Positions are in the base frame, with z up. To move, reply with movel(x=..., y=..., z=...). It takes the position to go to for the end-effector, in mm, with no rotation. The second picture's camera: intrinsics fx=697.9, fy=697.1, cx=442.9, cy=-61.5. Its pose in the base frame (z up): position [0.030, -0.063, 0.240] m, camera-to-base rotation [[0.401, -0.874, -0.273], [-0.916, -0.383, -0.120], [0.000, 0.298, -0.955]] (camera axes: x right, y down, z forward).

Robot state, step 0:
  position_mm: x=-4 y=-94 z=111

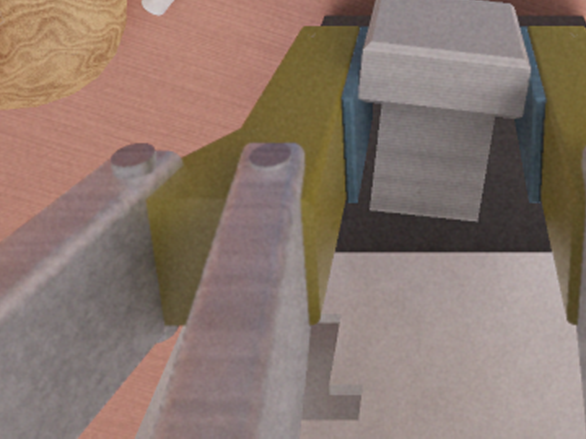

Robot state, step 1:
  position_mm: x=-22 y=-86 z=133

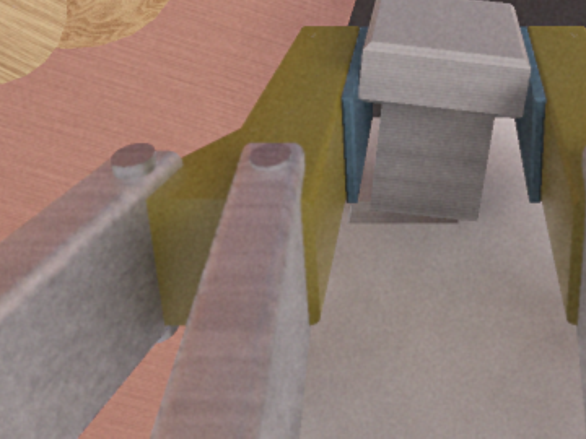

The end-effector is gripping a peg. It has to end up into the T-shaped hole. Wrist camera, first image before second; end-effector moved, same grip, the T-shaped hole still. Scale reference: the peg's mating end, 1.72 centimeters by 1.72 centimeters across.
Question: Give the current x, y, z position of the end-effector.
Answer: x=-22 y=-86 z=133
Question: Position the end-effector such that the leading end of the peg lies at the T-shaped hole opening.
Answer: movel(x=-24, y=-83, z=133)
